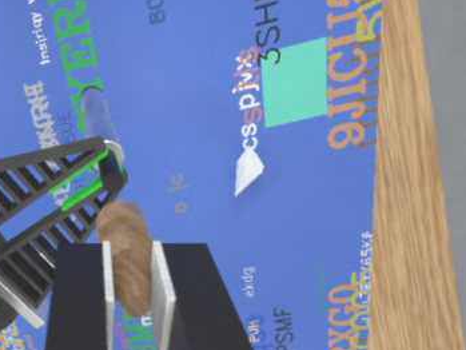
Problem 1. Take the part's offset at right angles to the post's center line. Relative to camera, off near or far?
Far
